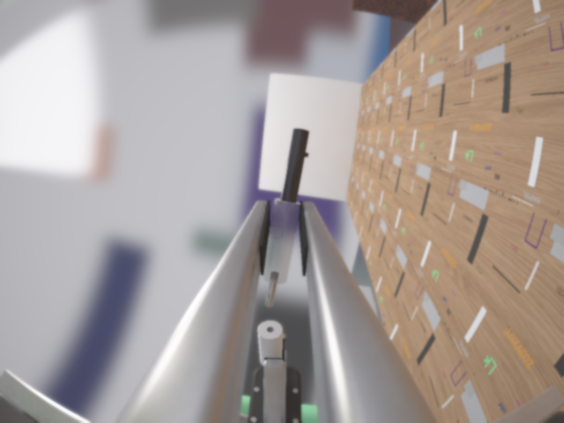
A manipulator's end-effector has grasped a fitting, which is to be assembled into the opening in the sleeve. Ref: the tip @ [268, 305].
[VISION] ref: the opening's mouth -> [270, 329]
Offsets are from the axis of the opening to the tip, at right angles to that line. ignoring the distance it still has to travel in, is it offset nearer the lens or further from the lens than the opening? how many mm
nearer the lens, 5.1 mm

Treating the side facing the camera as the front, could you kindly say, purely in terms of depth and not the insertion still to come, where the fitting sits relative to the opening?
In front of it

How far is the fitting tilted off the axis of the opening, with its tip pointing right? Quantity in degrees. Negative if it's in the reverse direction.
-10

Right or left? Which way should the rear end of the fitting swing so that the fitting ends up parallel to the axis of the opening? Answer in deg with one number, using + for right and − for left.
-10

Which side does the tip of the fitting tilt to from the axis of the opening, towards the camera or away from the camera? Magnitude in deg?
18° towards

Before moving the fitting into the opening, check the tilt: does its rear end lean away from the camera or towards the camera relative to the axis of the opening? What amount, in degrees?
18° away
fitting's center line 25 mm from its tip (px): [277, 259]
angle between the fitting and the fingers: 107°
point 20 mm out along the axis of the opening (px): [269, 307]
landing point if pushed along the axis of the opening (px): [269, 336]
